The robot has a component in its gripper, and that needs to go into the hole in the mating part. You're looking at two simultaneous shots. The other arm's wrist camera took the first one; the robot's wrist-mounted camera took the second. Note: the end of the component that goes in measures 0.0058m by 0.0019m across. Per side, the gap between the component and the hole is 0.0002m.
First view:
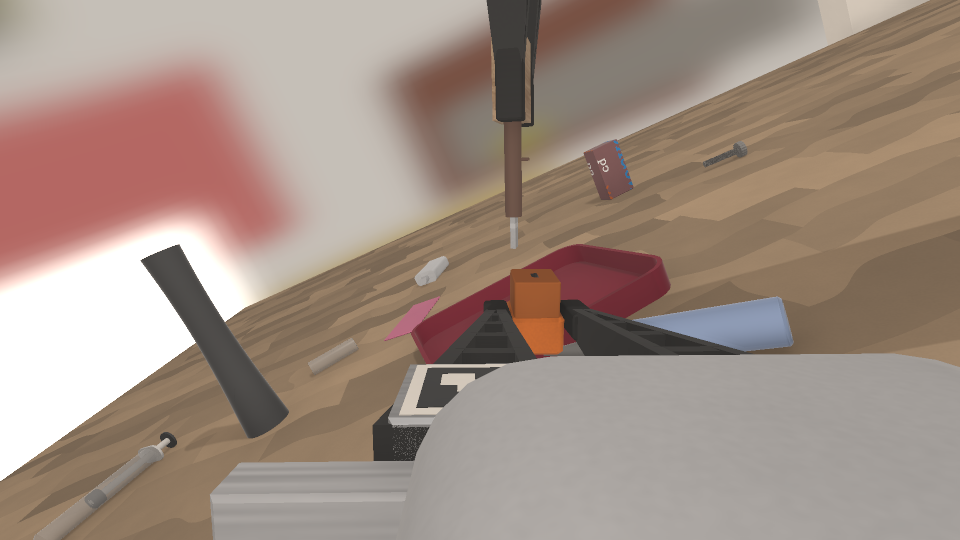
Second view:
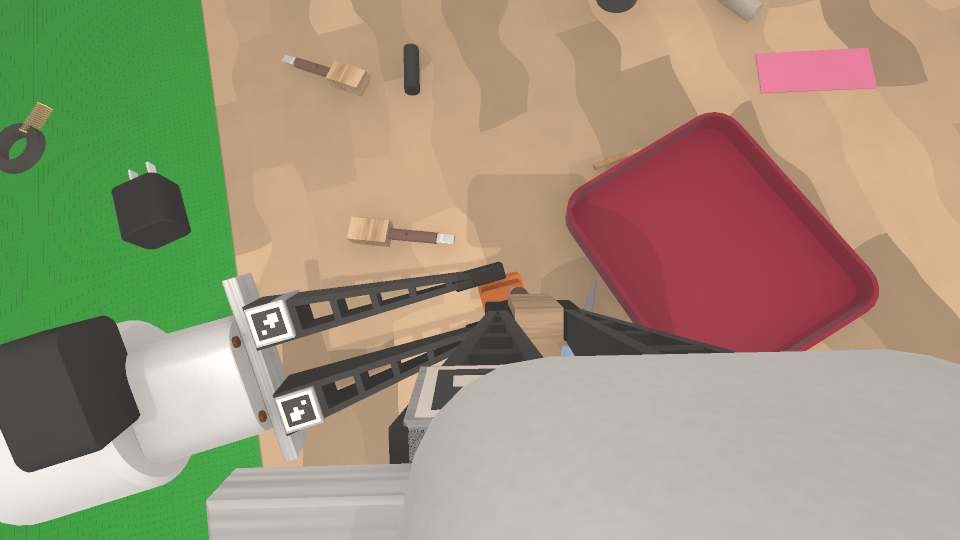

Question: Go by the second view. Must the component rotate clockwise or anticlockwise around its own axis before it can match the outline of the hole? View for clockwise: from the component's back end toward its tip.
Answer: anticlockwise

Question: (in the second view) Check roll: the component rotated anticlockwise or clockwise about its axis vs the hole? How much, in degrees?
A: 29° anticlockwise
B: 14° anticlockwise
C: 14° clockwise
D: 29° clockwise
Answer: C

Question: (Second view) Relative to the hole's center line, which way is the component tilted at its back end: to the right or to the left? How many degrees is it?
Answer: right, 1°

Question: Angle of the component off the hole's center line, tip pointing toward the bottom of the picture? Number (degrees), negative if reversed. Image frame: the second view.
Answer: 2

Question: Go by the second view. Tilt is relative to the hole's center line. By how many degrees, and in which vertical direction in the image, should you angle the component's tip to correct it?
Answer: 2° up

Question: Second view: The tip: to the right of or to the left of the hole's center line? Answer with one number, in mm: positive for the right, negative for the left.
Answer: 4

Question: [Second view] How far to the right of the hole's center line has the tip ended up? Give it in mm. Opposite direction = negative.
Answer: 4

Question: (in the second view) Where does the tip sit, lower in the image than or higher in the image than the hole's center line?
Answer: higher
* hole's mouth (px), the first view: (534, 275)
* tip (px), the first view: (514, 247)
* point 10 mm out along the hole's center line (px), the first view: (535, 245)
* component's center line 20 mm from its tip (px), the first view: (513, 187)
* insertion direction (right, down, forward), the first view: [0.00, 0.97, 0.23]
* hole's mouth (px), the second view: (505, 302)
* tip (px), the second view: (516, 289)
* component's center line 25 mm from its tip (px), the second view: (522, 300)
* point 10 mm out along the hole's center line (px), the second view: (507, 307)
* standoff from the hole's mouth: 8 mm
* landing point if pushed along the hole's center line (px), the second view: (514, 286)
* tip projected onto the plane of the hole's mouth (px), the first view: (513, 271)
